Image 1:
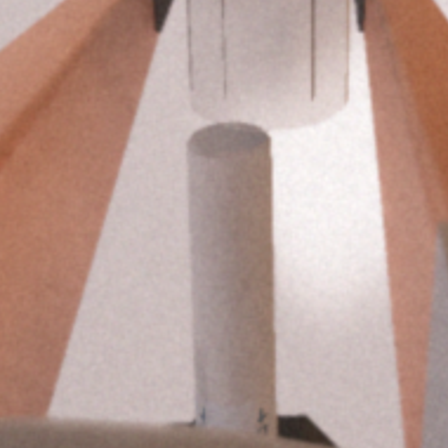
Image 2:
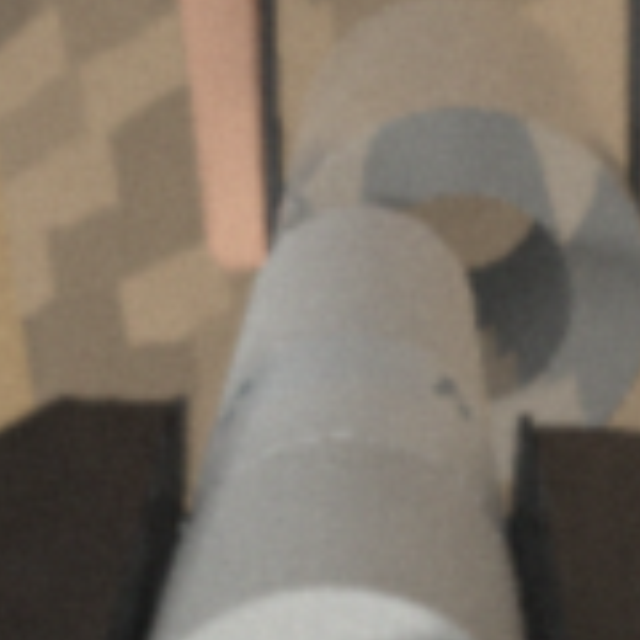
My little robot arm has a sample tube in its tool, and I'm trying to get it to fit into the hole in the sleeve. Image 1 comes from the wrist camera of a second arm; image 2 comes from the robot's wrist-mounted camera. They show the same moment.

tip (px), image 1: (229, 136)
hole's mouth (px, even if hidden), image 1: (269, 96)
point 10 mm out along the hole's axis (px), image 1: (270, 144)
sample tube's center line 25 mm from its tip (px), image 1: (232, 255)
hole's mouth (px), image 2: (462, 301)
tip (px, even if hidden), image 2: (362, 312)
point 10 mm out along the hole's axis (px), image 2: (465, 333)
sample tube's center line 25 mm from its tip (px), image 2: (357, 381)
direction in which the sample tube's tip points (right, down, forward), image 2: [-0.03, -0.22, 0.97]
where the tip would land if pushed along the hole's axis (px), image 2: (363, 288)
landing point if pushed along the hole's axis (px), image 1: (228, 99)

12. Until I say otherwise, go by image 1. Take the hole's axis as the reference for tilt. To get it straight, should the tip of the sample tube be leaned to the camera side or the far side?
Lean it 4° to the camera side.

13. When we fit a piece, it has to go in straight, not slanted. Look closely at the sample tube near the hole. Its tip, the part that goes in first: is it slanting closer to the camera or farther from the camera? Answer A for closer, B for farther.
B

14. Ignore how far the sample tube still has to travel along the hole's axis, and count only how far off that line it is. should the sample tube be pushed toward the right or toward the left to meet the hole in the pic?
toward the right

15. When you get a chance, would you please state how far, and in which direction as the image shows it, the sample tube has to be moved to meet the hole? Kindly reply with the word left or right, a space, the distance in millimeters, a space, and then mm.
right 7.8 mm

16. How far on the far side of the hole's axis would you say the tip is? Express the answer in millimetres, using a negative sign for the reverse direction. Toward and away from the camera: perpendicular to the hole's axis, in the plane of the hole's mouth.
-0.5

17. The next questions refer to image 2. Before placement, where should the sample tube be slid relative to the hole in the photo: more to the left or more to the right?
It should be slid more to the right.

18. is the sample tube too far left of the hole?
yes
